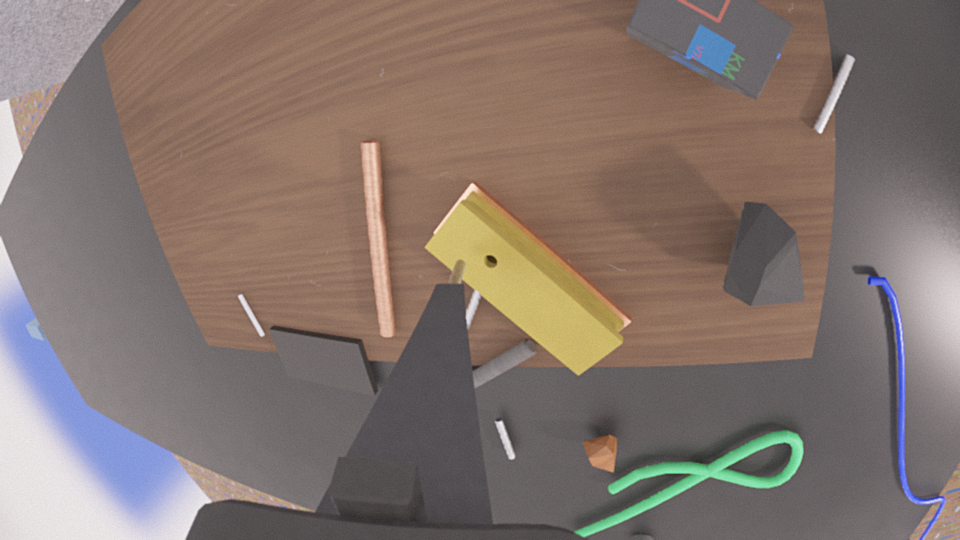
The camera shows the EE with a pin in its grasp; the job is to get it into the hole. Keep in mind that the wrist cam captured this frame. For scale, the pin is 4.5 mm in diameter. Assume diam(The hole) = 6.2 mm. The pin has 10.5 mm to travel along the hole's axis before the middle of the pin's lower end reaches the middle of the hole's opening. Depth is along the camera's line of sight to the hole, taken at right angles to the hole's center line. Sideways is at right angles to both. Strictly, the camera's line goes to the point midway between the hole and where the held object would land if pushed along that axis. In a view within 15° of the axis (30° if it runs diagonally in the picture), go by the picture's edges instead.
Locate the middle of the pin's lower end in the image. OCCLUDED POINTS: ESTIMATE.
(460, 263)
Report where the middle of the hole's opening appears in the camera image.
(490, 261)
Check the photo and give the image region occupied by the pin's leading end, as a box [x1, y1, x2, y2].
[455, 259, 466, 268]
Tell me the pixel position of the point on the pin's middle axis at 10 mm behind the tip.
(455, 278)
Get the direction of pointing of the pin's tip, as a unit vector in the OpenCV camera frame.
[0.16, -0.57, 0.81]
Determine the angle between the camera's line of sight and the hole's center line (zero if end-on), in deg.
31.9 deg
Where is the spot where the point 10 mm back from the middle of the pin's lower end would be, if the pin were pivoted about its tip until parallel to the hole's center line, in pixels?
(451, 275)
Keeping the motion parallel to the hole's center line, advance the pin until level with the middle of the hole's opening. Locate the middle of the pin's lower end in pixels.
(469, 252)
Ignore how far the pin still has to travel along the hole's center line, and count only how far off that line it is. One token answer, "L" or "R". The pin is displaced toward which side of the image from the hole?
L
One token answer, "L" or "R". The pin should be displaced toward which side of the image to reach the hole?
R
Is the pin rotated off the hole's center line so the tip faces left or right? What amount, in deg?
Left, 11.3 deg
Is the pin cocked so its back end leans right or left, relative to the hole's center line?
Right
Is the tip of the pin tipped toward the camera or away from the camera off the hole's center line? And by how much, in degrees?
Toward, 0.8 deg
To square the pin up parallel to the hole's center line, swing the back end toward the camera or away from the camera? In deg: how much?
Toward, 0.8 deg
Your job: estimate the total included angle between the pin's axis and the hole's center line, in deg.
11.4 deg
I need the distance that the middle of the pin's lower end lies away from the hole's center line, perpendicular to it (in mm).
10 mm
